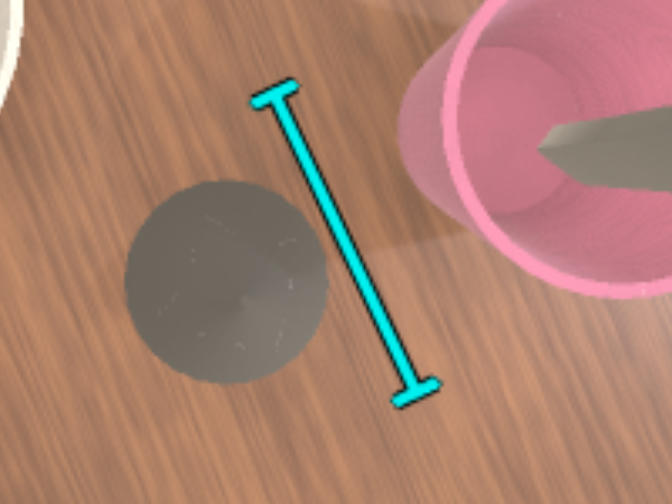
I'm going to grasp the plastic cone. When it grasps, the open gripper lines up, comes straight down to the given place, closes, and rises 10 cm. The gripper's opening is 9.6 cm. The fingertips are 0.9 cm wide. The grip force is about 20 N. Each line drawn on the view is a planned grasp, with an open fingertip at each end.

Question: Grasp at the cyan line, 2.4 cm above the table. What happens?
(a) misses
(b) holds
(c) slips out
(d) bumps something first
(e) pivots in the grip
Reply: a
